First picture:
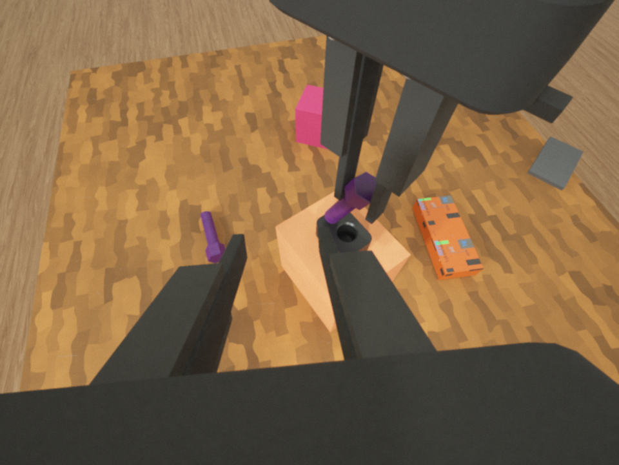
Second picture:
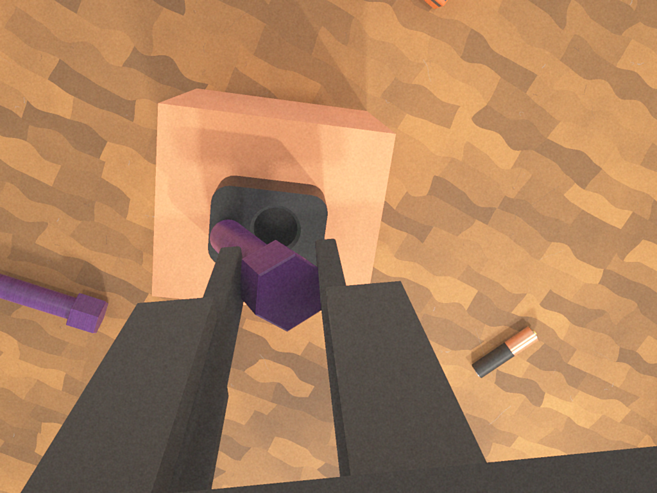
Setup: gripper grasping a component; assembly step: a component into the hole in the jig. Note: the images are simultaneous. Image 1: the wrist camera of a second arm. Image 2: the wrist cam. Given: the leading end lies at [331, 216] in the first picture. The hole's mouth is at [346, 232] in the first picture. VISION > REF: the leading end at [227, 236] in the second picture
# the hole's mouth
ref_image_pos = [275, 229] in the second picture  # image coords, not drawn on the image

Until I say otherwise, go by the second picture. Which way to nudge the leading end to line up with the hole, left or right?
Right
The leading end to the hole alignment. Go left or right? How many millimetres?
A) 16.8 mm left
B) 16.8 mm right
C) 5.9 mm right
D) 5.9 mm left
B
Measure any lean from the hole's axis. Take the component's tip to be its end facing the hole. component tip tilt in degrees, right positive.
-20
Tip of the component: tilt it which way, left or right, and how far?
20° to the right
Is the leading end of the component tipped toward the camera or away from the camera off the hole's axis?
Away
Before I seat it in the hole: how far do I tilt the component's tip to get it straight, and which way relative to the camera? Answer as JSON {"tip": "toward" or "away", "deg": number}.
{"tip": "toward", "deg": 9}
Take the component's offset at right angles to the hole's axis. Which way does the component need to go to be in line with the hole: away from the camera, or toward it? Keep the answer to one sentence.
It needs to go toward the camera.
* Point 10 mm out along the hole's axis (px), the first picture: [348, 225]
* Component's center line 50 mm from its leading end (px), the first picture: [358, 194]
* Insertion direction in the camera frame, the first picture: [-0.01, 0.49, 0.87]
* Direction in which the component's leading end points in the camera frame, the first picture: [-0.31, 0.25, 0.92]
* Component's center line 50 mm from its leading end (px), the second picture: [273, 278]
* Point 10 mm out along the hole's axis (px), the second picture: [274, 238]
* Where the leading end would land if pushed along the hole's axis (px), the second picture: [228, 232]
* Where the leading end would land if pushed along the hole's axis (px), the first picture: [331, 219]
